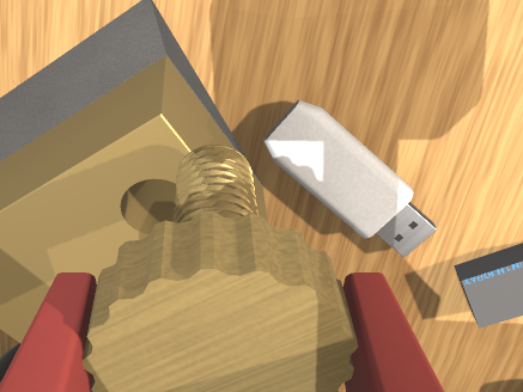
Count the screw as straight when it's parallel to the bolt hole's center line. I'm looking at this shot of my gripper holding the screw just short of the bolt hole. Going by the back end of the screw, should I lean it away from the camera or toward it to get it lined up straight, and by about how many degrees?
Away from the camera, 2°

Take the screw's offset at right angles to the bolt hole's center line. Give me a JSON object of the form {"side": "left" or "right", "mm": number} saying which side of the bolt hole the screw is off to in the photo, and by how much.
{"side": "right", "mm": 12.4}

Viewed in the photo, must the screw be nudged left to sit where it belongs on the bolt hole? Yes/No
Yes

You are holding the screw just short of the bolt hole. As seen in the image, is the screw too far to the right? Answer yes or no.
Yes

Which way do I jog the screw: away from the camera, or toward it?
away

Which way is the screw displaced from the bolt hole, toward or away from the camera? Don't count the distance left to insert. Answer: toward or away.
toward
